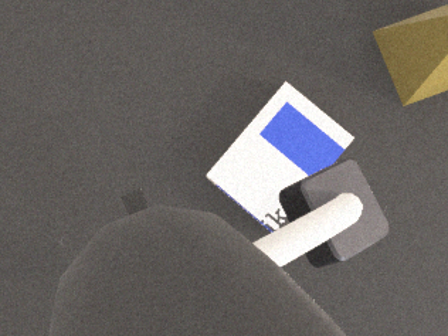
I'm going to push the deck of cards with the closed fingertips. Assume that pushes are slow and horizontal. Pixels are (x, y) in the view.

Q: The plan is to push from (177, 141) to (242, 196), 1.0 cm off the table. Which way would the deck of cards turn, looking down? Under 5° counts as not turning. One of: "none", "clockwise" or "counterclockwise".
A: counterclockwise
